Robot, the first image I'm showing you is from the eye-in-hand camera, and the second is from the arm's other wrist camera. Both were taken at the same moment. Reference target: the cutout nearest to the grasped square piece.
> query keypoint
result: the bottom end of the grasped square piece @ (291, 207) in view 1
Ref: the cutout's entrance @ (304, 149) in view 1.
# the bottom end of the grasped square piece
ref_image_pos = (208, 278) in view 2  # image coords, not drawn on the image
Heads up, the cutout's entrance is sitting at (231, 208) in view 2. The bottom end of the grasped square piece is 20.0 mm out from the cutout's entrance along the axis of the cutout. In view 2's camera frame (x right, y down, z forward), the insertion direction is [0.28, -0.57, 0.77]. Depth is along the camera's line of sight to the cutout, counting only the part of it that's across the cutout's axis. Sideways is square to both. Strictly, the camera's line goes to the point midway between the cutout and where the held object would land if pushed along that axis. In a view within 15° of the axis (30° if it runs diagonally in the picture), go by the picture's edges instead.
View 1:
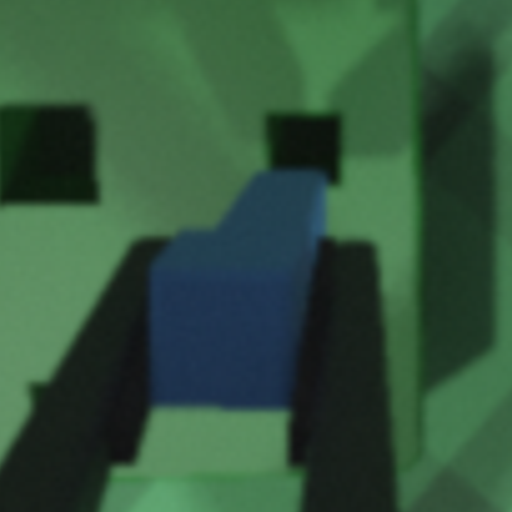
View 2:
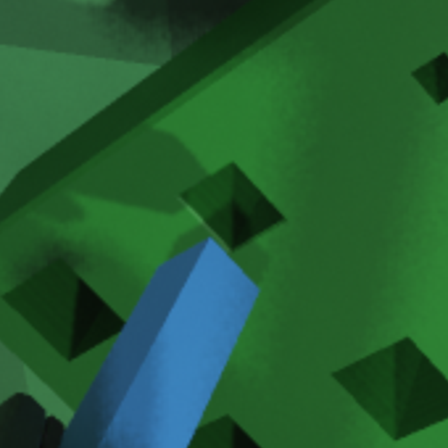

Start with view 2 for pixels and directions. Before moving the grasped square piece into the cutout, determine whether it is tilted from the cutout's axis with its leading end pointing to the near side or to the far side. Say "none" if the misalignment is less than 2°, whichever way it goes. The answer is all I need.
none

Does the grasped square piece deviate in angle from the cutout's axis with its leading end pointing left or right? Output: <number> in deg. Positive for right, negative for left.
-1

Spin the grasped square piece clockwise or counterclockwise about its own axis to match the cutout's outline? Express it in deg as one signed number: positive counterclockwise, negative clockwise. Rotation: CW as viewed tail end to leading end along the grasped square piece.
2

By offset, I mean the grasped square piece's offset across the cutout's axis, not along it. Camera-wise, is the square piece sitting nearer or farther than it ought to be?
nearer

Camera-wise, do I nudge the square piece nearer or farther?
farther
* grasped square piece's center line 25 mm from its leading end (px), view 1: (268, 251)
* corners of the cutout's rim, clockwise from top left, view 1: (266, 113), (340, 112), (342, 185), (268, 186)
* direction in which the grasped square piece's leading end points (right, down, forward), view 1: [0.00, -0.06, 1.00]
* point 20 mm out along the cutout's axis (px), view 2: (185, 290)
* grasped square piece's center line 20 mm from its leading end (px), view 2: (157, 376)
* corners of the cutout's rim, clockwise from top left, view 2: (179, 197), (232, 163), (284, 219), (230, 251)
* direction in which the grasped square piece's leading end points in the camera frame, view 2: [0.27, -0.58, 0.77]
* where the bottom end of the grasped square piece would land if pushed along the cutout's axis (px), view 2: (253, 195)
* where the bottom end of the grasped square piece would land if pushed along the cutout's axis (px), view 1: (304, 178)

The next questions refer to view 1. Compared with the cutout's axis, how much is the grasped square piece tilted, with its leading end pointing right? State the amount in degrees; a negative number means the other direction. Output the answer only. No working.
1
